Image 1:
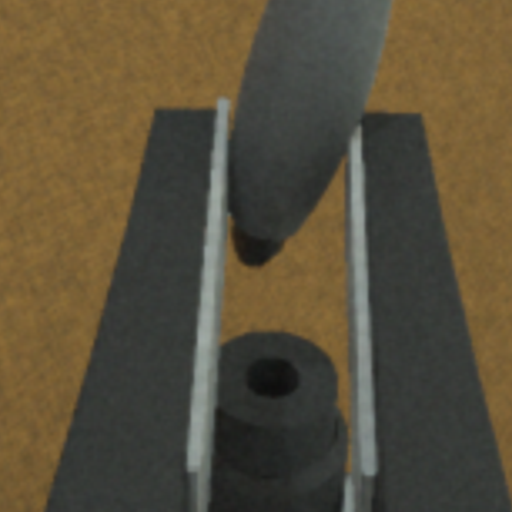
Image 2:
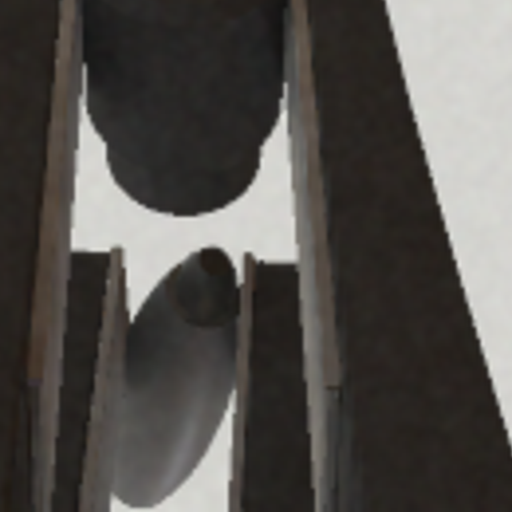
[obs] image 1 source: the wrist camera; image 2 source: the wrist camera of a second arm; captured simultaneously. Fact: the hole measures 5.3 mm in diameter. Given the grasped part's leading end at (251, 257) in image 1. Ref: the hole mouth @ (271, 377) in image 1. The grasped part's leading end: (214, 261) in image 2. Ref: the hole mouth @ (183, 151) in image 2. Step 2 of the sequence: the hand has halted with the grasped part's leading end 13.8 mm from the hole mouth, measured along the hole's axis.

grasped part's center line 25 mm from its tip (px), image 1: (324, 24)
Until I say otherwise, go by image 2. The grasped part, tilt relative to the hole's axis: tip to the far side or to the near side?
near side
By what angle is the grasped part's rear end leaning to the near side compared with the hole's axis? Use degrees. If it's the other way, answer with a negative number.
-2
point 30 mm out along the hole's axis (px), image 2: (183, 371)
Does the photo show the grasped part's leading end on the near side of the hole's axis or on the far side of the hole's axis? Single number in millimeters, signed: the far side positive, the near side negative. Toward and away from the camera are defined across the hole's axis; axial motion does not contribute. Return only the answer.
0
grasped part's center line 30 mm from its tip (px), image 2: (148, 445)
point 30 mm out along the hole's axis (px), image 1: (291, 108)
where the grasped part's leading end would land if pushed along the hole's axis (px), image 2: (216, 154)
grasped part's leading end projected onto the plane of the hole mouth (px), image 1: (243, 375)
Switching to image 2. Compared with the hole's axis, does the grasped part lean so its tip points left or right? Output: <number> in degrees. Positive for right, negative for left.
11
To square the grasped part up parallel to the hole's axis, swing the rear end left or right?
right
